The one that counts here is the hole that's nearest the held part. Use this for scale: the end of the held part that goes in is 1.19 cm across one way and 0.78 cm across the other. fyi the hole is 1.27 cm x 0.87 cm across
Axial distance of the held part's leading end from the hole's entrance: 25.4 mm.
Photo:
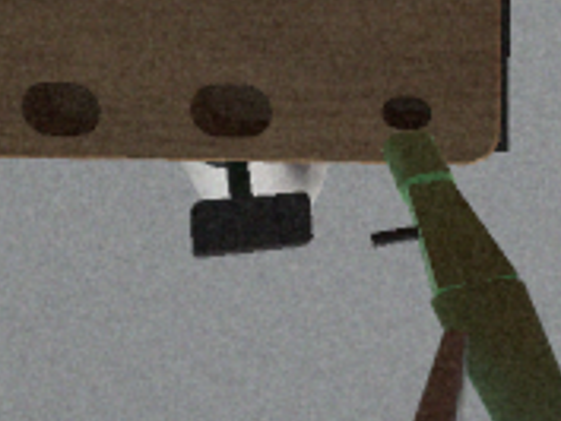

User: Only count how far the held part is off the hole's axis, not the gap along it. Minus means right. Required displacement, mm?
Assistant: 2.5 mm
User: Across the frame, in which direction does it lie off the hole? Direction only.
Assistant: right
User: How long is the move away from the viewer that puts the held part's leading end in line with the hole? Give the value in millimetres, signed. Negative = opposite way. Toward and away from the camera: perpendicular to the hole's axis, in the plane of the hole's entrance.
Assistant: 2.1
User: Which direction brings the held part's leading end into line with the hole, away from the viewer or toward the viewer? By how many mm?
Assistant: 2.1 mm away
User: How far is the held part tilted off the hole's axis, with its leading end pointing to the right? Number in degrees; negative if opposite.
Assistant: -22
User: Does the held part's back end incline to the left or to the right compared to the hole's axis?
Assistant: right
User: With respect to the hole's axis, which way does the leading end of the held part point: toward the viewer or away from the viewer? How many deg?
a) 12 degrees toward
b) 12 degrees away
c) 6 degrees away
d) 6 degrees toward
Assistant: d
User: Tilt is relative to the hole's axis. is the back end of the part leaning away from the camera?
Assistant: yes
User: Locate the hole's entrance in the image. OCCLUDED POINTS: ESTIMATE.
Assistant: (406, 113)
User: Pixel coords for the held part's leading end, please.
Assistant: (407, 145)
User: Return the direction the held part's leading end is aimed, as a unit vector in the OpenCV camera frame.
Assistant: [-0.28, -0.44, 0.86]
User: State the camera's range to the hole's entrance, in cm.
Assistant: 21.0 cm
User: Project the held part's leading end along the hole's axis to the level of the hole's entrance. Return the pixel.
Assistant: (418, 108)
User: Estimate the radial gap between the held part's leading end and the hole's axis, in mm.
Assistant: 3.2
